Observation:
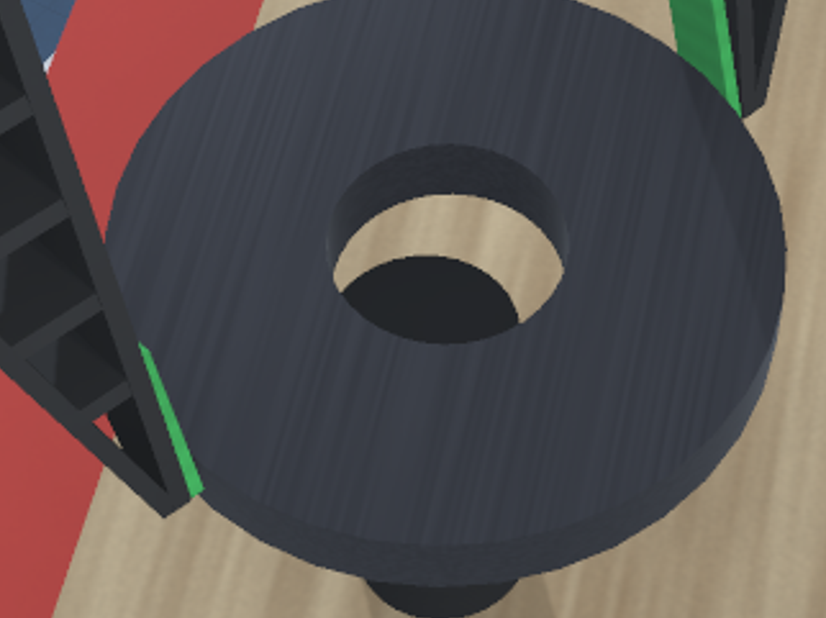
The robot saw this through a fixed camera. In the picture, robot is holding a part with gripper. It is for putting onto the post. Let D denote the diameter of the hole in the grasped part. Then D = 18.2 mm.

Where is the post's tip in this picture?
(422, 334)

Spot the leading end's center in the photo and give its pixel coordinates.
(449, 290)

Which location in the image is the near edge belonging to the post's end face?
(429, 417)

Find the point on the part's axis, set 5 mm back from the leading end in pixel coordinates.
(447, 254)

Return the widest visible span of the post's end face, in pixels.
198 px

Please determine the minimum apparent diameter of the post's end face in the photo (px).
162 px

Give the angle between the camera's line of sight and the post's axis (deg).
34 degrees

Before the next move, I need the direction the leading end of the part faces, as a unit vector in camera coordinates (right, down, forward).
[-0.04, 0.55, 0.83]

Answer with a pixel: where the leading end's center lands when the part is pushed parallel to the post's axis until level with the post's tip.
(452, 328)

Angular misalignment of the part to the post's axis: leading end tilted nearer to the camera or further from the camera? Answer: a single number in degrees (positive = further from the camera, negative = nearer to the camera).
2

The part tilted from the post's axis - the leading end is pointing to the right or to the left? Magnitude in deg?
Left, 2 degrees

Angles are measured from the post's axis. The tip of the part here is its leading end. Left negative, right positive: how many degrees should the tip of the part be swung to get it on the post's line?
2°

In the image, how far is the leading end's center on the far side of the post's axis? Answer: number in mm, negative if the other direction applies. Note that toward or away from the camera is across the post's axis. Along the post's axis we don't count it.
0.3

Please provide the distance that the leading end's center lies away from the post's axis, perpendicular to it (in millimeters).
2.4 mm

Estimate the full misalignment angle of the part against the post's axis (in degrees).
3 degrees
